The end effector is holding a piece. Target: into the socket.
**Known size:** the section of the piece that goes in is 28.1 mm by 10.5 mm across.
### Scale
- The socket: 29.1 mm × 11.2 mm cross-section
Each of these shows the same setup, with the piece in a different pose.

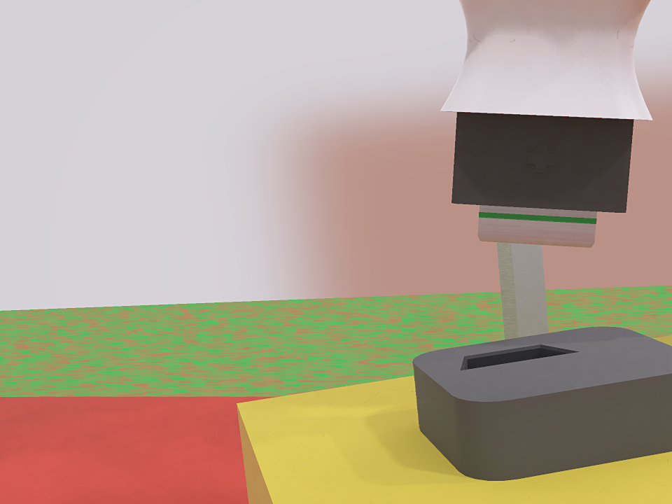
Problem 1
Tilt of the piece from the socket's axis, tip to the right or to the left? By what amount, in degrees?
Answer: Left, 8 degrees
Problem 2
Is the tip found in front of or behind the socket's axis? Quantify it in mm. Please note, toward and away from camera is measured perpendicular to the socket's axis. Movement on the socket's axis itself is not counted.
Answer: Behind, 3 mm
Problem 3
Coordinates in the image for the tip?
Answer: (534, 242)

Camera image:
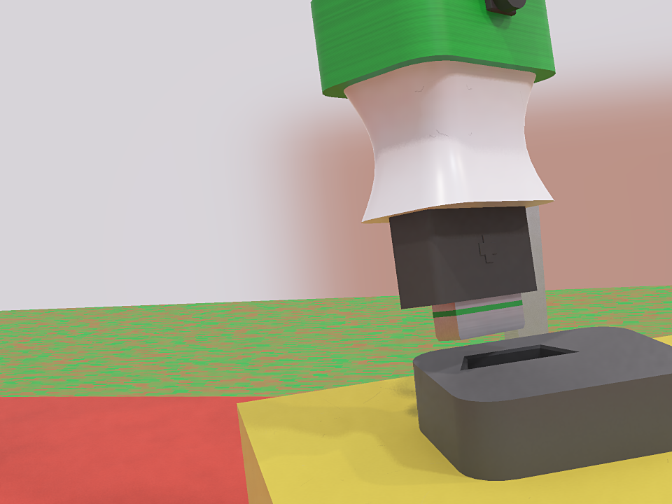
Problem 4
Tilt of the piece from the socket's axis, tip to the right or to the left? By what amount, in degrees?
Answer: Right, 3 degrees
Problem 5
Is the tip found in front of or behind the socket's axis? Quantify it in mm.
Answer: In front, 3 mm
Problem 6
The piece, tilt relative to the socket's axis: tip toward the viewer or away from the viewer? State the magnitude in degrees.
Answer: Toward, 11 degrees
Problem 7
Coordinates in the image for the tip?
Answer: (477, 335)

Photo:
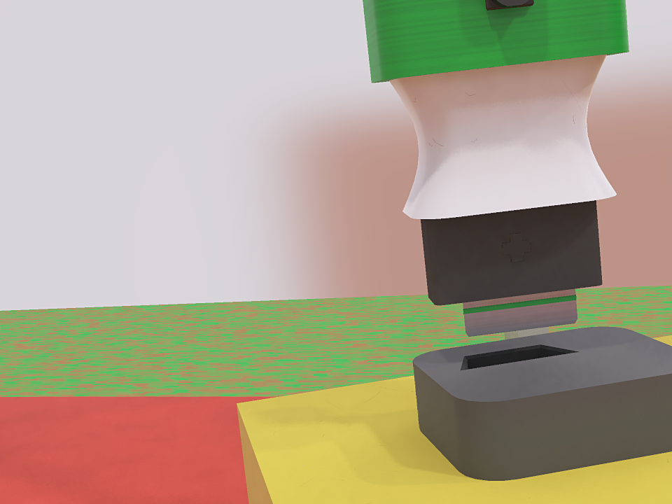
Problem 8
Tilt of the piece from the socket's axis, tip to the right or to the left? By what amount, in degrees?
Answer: 0 degrees
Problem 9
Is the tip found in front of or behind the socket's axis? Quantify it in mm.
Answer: Behind, 1 mm
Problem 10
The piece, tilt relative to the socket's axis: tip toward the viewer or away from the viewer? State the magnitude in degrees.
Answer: Away, 1 degree
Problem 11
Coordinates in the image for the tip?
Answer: (517, 325)

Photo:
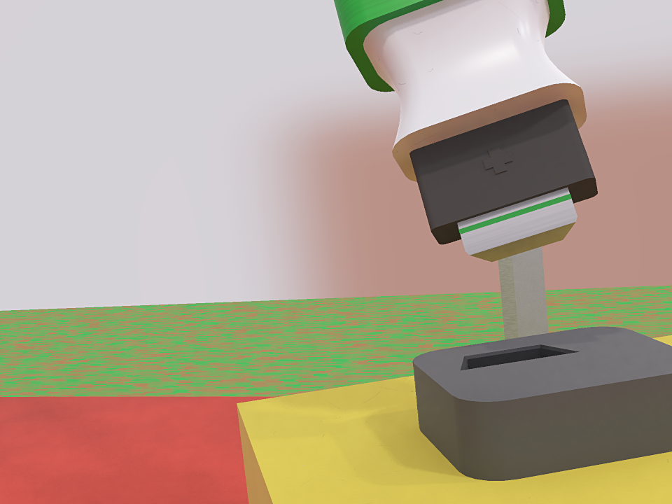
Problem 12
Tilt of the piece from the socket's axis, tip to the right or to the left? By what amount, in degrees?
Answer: Right, 12 degrees
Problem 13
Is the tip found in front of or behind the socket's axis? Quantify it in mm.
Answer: 0 mm
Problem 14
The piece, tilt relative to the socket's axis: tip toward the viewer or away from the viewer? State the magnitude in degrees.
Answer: Toward, 28 degrees
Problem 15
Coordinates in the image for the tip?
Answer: (524, 245)

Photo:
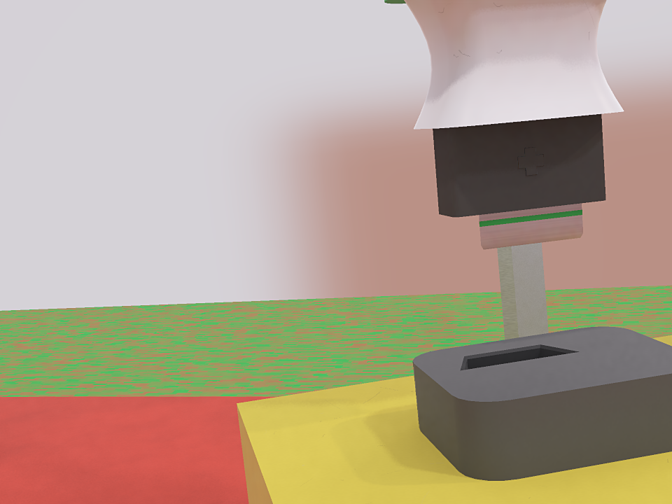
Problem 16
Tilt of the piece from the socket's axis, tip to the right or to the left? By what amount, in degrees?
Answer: Left, 1 degree
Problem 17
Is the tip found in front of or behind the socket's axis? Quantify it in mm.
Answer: Behind, 12 mm
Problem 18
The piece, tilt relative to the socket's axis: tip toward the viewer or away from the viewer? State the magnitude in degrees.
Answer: 0 degrees
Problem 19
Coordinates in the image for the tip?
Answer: (524, 241)

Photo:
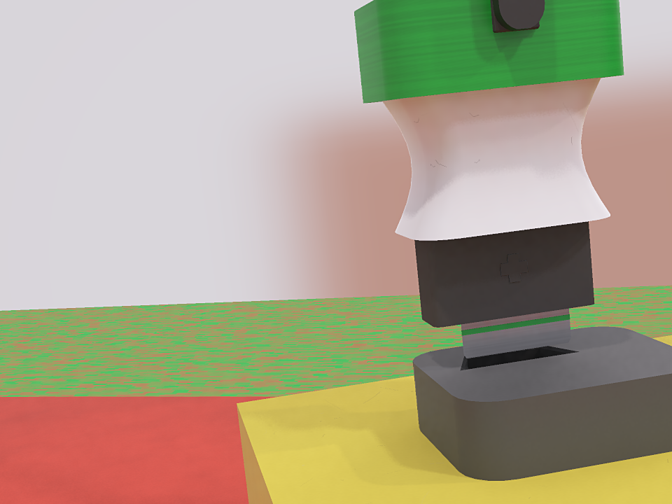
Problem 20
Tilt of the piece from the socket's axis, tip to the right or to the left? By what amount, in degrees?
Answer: 0 degrees
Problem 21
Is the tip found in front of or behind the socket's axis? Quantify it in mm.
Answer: 0 mm
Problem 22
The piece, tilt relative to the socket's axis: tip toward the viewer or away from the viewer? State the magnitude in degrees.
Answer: 0 degrees
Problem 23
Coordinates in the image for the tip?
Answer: (510, 346)

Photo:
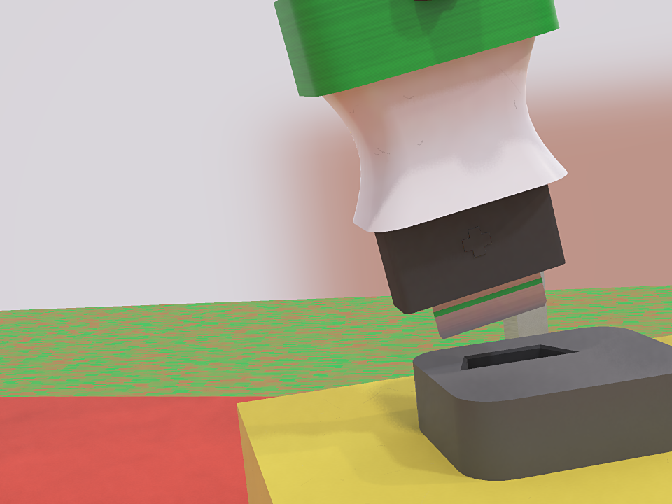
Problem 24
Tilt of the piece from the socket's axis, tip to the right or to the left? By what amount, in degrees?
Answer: Right, 8 degrees
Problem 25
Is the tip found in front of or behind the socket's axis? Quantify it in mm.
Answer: In front, 4 mm
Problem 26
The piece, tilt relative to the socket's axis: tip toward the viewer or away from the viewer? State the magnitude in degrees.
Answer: Away, 6 degrees
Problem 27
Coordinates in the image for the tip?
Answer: (487, 317)

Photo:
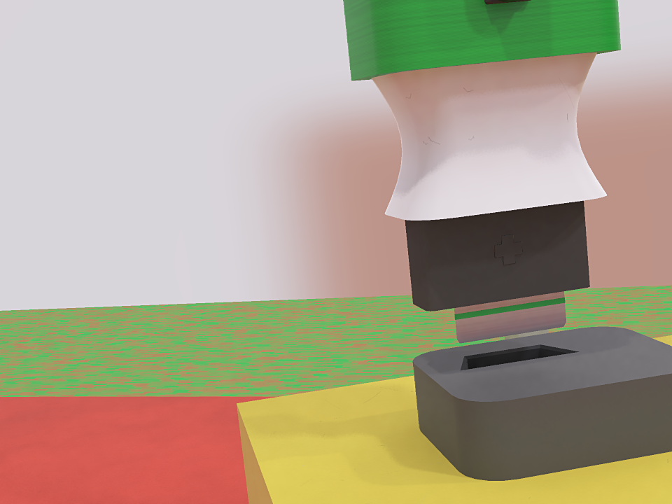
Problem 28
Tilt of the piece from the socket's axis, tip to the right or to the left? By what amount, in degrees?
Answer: 0 degrees
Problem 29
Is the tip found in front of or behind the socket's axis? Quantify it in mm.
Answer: In front, 7 mm
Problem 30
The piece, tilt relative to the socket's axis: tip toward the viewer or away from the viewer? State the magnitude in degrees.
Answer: 0 degrees
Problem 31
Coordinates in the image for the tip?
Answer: (504, 331)
